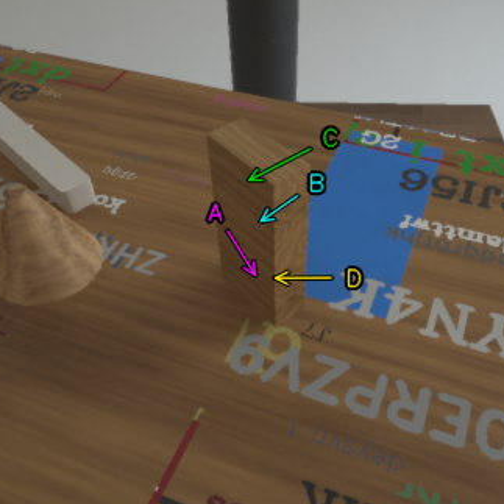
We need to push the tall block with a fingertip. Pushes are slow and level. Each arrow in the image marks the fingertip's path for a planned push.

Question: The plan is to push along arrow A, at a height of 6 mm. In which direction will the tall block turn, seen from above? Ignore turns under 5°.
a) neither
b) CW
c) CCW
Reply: a
